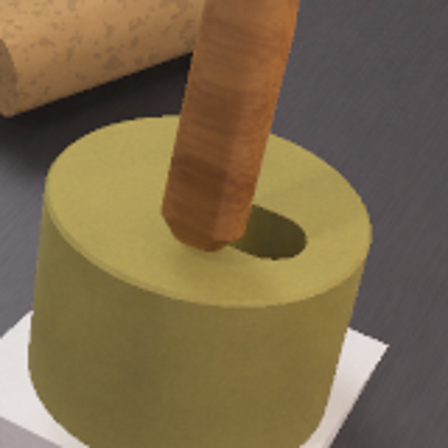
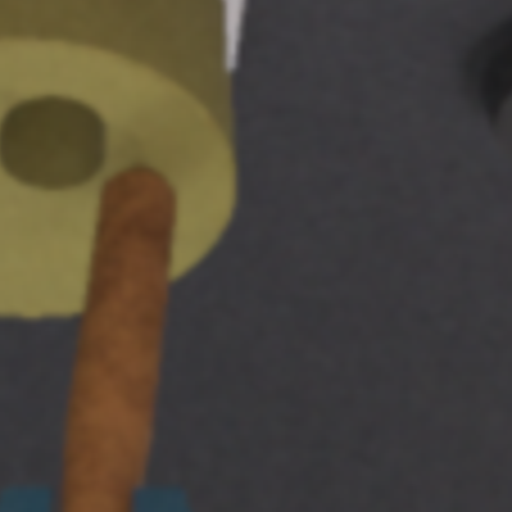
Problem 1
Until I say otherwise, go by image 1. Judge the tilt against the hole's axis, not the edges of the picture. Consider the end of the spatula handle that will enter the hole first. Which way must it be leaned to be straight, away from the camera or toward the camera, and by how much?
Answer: Away from the camera, 5.8°

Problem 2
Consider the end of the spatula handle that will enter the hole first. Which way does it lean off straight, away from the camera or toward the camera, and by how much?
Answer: Toward the camera, 5.8°

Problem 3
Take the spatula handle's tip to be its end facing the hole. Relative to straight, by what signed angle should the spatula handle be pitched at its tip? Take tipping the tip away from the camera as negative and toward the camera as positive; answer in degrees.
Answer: -5.8°

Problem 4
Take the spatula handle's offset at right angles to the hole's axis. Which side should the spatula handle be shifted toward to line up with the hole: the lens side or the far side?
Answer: the far side

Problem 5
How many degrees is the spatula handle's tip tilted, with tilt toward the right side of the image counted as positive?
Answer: -2.1°

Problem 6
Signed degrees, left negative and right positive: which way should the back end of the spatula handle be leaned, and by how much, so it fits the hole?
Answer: -2.1°

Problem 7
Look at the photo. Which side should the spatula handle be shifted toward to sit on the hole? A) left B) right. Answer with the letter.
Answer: B

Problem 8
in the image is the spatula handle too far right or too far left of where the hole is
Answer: too far left

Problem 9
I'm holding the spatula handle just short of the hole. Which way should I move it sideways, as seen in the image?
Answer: Right.
